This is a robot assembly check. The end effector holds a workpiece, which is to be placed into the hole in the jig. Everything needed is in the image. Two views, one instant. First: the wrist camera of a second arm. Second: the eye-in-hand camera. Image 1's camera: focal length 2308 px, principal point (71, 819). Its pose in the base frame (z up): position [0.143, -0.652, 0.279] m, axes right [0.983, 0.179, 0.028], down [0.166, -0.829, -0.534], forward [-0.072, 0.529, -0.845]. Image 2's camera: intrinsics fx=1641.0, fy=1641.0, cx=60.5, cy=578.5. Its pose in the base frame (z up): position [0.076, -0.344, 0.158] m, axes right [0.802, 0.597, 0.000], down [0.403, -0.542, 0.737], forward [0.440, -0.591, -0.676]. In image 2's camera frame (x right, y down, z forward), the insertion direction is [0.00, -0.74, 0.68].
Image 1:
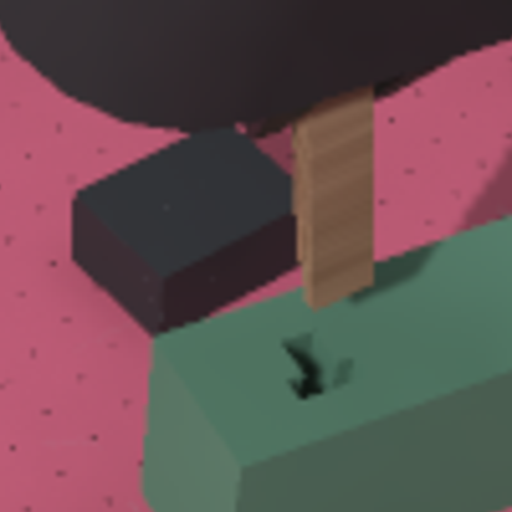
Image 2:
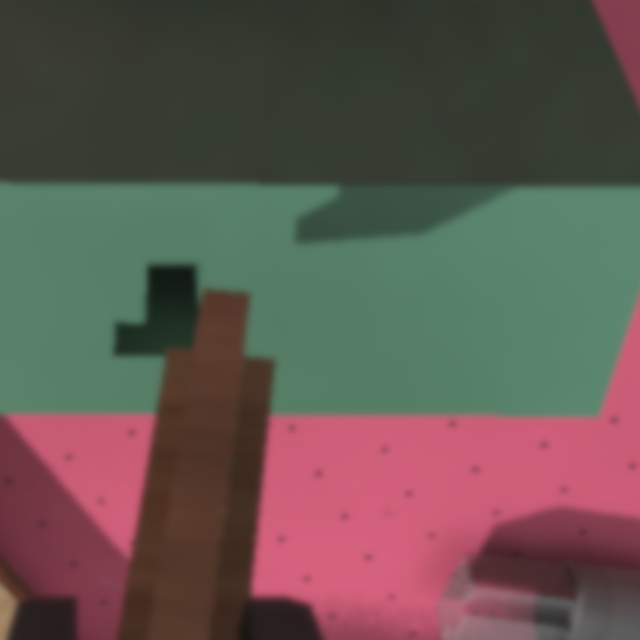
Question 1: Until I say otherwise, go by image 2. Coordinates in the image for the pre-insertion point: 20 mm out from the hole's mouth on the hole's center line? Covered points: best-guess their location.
(184, 455)

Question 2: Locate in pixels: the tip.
(222, 334)

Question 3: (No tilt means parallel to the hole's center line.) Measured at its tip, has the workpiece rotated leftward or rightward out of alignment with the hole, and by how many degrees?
Rightward, 9°

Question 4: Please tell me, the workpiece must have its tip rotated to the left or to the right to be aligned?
To the left.

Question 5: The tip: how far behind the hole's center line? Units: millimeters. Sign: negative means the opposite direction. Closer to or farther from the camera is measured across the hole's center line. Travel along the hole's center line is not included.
-5

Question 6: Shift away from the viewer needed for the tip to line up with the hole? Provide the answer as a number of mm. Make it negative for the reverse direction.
5

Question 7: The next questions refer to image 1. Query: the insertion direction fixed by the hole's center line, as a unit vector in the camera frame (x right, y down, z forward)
[-0.03, 0.53, 0.85]

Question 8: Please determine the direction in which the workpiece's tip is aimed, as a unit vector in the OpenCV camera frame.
[0.11, 0.48, 0.87]

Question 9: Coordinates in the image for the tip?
(326, 275)

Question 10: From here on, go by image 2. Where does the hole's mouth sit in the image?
(173, 311)

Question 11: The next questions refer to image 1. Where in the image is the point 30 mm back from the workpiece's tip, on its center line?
(323, 118)

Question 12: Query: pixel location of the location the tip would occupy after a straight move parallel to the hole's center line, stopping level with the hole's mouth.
(318, 328)

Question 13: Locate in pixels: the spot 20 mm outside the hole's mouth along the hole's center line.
(333, 259)

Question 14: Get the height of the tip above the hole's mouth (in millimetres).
11 mm

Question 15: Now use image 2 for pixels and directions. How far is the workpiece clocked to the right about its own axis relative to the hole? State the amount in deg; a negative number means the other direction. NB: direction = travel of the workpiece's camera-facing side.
0

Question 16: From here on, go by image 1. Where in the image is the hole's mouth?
(315, 362)

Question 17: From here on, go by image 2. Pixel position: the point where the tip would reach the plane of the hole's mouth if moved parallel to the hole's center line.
(215, 262)

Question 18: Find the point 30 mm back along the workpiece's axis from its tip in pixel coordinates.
(188, 583)

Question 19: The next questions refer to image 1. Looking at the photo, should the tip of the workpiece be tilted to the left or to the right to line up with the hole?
To the left.

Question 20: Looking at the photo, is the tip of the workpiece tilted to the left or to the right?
To the right.
